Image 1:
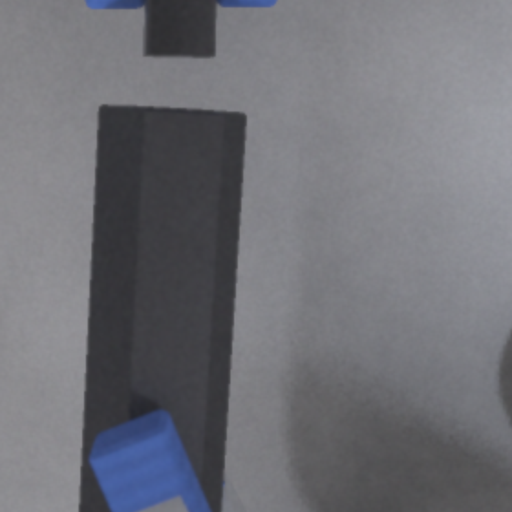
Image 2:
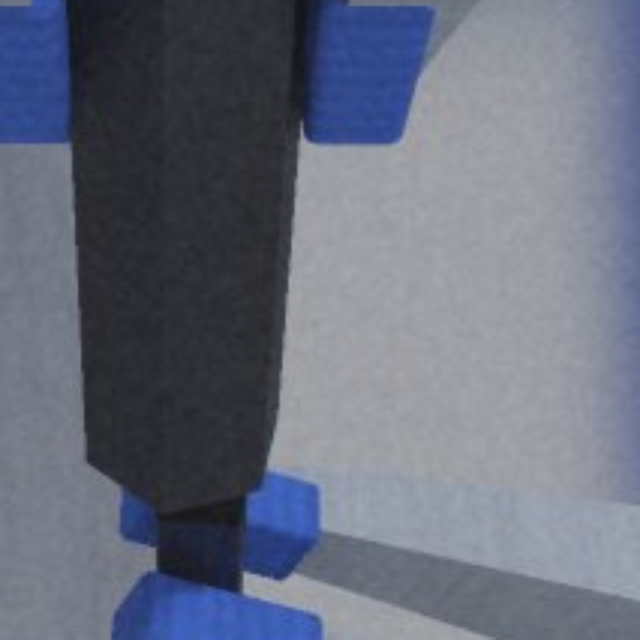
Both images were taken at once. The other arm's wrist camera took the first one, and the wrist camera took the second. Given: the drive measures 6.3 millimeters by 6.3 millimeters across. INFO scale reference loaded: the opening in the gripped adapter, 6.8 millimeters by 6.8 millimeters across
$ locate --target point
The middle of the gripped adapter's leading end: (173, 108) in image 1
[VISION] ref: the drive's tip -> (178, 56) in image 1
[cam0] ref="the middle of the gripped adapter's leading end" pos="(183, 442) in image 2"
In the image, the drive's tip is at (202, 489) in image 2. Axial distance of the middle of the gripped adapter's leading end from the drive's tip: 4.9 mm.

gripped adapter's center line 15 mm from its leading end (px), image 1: (165, 263)
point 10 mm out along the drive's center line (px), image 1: (176, 163)
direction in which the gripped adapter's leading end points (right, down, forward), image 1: [0.06, -0.99, -0.10]
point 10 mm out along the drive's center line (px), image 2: (204, 398)
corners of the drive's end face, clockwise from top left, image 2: (164, 453), (249, 460), (242, 527), (154, 519)
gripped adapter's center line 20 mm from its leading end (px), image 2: (186, 226)
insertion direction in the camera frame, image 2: [0.01, 0.64, 0.77]
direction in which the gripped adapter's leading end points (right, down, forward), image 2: [0.00, 0.67, 0.75]
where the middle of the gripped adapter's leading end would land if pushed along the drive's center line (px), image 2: (183, 485)
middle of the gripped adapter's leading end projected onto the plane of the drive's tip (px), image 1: (174, 57)

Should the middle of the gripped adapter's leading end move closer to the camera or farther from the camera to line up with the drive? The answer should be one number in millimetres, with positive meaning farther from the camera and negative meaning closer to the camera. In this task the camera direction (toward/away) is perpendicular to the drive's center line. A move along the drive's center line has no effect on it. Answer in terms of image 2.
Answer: -0.4

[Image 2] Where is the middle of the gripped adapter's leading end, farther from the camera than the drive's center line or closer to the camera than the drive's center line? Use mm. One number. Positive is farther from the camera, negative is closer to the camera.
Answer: 0.4

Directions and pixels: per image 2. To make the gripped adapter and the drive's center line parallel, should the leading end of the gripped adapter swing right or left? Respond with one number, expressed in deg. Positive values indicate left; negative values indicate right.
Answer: -1

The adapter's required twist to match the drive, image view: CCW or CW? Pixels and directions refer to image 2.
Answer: CW

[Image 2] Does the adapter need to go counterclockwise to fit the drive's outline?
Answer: No

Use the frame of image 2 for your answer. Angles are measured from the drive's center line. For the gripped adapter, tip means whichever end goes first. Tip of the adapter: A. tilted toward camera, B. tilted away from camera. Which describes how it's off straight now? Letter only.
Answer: A

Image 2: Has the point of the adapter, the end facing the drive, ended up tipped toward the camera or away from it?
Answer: Toward the camera
